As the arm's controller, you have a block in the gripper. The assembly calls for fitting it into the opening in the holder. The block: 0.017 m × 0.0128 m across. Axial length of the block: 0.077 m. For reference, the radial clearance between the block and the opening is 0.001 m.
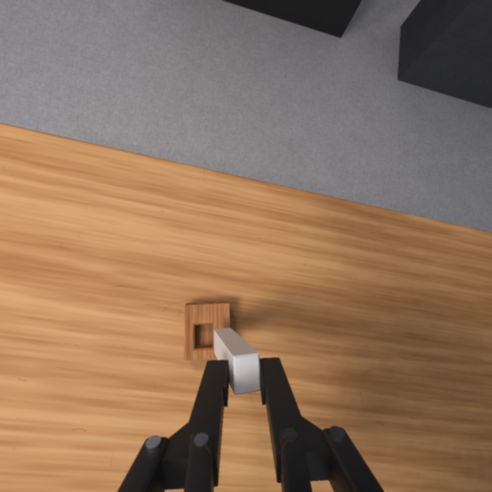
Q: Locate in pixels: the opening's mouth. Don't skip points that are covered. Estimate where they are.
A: (203, 336)
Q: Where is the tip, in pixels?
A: (222, 339)
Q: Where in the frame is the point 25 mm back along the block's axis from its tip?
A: (227, 347)
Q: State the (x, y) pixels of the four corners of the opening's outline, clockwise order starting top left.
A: (194, 325), (212, 324), (212, 348), (194, 349)
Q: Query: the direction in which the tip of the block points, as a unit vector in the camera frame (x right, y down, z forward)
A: [-0.25, 0.16, 0.96]
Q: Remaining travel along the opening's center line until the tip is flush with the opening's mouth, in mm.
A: Unclear when looking along the axis: roughly 10 to 33 mm. A look from the side would help.
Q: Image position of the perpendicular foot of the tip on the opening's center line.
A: (203, 341)
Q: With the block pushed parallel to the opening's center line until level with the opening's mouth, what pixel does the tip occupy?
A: (220, 335)
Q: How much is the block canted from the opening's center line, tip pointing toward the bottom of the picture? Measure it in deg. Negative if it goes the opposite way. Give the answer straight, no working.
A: 1
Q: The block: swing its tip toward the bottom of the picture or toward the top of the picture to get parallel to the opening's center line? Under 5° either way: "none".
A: none
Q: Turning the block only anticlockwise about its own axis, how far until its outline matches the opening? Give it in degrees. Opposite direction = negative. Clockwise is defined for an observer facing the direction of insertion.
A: -1
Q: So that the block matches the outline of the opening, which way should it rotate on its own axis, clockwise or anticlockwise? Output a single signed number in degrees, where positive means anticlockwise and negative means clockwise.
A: -1
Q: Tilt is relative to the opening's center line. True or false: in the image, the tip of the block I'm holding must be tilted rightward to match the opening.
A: True
